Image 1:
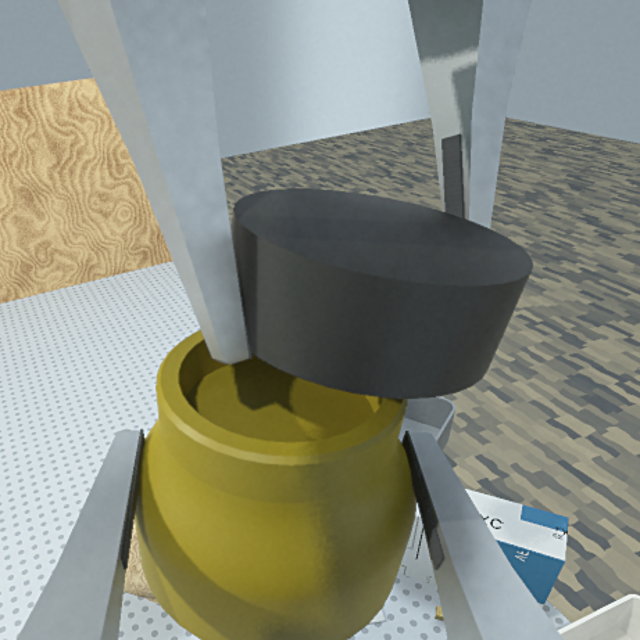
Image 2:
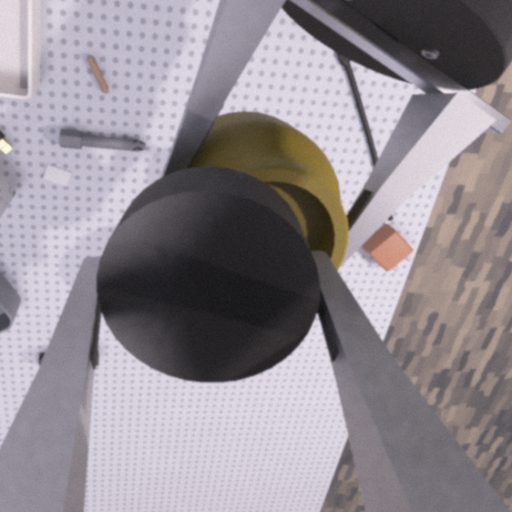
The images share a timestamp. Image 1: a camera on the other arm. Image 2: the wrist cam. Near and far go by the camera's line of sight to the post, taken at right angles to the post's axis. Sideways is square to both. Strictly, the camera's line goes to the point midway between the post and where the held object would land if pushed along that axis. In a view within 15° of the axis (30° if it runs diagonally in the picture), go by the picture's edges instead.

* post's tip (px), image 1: (281, 373)
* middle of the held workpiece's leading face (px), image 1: (353, 326)
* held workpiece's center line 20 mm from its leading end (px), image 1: (376, 237)
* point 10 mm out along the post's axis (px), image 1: (284, 333)
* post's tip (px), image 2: (267, 246)
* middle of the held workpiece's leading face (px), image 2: (208, 258)
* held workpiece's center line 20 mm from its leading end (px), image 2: (205, 292)
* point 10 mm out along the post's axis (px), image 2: (274, 261)
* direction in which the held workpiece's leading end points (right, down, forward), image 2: [0.10, -0.40, 0.91]
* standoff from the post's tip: 5.7 mm
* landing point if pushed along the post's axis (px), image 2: (206, 250)
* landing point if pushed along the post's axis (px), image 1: (349, 347)
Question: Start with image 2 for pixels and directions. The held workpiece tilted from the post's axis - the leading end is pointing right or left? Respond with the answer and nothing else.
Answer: right
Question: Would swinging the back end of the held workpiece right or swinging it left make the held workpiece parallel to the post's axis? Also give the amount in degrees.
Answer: right, 7 degrees
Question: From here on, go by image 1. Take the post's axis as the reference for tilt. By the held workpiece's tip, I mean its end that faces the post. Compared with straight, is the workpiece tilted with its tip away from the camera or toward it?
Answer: It's tilted with its tip toward the camera.
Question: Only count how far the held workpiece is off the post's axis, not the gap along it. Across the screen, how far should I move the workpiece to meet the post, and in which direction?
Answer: 14.2 mm to the left
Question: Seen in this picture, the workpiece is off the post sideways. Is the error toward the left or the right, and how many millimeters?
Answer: Toward the right, 14.2 mm
